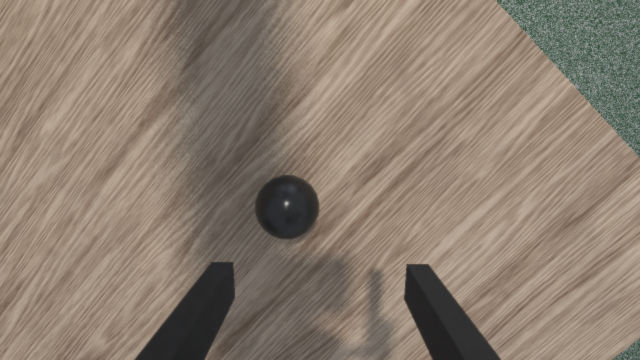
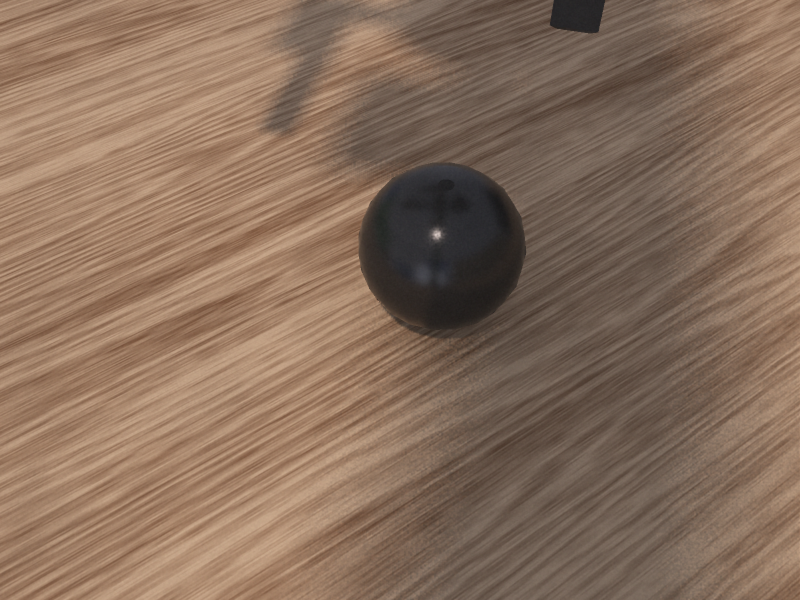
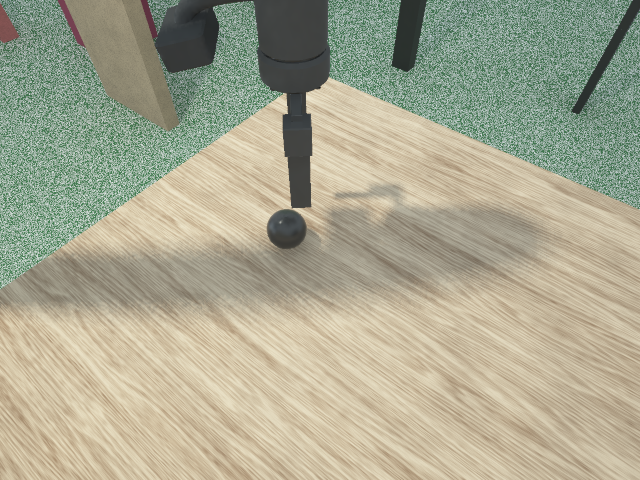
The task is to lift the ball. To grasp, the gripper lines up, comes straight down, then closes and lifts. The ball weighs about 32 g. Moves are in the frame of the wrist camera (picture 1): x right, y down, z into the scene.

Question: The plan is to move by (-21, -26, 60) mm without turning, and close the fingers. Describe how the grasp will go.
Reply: It's held firmly, and lifts cleanly.

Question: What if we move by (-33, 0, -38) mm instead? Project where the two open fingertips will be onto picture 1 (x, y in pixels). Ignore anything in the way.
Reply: (120, 312) and (347, 315)

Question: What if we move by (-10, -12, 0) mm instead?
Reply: (216, 255) and (385, 257)

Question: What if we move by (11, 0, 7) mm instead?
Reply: (260, 273) and (421, 275)

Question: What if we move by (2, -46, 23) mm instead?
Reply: (250, 188) and (396, 189)
